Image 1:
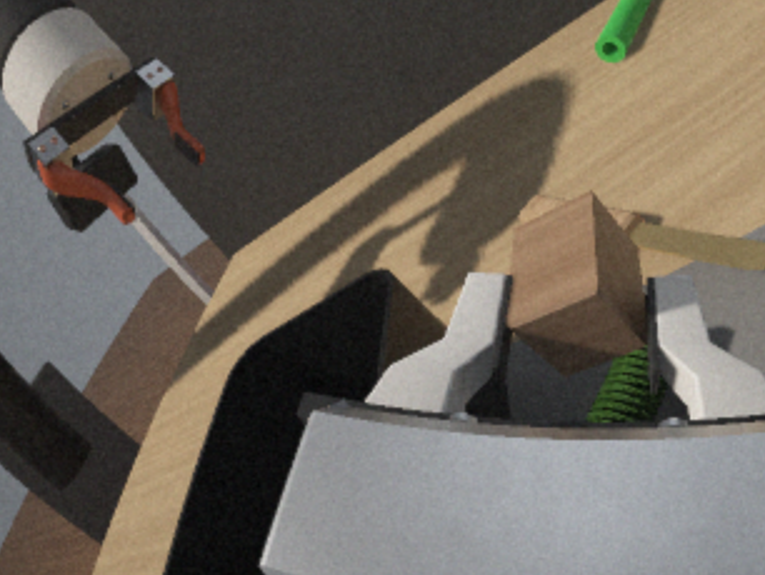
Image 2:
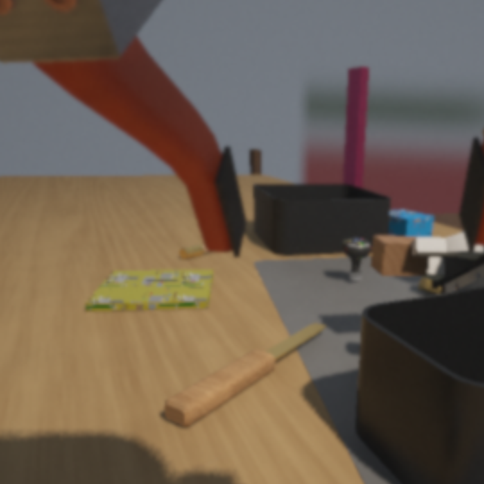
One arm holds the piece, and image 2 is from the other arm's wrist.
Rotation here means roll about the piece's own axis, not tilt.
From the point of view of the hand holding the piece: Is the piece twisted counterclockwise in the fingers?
Yes
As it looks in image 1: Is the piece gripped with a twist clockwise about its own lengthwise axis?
No
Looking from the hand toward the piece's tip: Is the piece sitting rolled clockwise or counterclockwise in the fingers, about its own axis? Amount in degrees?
31 degrees counterclockwise
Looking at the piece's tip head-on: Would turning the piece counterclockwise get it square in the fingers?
Yes
